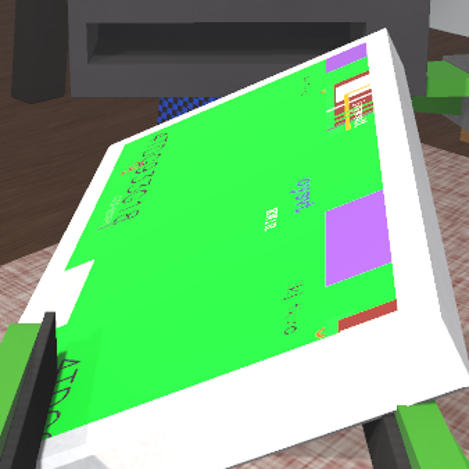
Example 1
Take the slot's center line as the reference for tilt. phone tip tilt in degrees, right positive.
6

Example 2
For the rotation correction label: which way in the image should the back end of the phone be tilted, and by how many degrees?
Right, 6°

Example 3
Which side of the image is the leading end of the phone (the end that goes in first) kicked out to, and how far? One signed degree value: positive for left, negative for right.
-6°

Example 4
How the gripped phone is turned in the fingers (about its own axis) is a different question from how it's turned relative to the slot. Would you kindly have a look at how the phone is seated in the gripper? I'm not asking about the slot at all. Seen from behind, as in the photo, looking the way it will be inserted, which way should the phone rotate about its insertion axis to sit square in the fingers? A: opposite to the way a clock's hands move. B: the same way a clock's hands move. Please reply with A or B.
B

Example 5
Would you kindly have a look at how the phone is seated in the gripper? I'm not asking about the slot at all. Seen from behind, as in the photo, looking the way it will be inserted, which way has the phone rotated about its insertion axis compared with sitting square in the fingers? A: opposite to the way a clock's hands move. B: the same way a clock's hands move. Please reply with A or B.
A

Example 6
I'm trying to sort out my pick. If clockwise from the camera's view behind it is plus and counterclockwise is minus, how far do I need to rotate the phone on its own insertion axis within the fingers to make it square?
26°

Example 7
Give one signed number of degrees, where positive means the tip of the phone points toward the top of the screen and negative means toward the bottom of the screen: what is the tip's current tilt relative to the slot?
4

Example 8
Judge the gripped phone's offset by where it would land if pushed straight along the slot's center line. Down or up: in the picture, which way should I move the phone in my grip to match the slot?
up

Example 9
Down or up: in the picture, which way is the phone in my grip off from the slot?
down

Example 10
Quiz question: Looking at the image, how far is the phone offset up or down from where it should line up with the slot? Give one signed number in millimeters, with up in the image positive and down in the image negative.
-7.7 mm

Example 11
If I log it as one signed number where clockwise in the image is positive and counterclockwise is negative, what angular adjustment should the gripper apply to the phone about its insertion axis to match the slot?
26°

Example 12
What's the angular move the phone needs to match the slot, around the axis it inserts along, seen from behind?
26 degrees clockwise

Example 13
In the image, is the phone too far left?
No

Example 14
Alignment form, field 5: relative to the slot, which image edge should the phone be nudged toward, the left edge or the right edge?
Left edge
